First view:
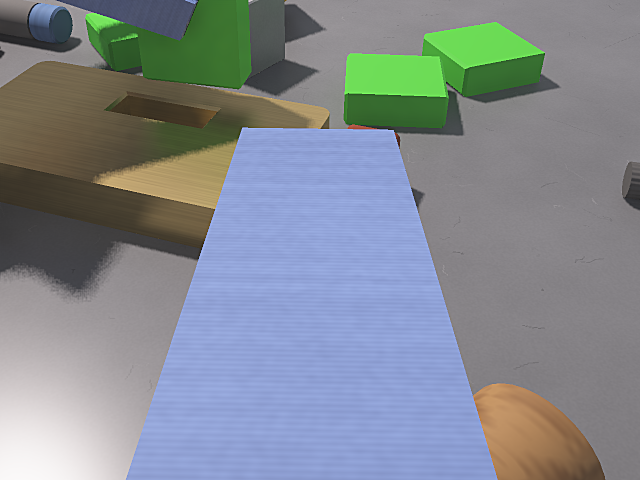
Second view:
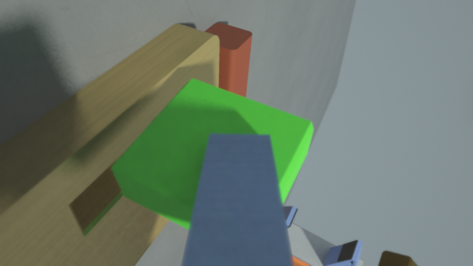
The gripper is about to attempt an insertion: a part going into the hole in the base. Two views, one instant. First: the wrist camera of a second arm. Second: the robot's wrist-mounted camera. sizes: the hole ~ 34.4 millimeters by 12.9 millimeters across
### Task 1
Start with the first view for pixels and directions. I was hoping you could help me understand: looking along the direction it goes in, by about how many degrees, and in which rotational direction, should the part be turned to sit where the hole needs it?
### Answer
7° clockwise
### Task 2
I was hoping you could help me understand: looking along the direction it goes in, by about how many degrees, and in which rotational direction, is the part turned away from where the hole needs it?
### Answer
7° counterclockwise
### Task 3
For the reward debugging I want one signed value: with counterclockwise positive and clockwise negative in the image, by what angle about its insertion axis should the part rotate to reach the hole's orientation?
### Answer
-7°
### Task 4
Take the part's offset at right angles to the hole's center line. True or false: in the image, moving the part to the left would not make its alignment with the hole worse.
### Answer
True
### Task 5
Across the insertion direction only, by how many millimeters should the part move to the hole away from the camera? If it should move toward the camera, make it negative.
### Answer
-7.4 mm
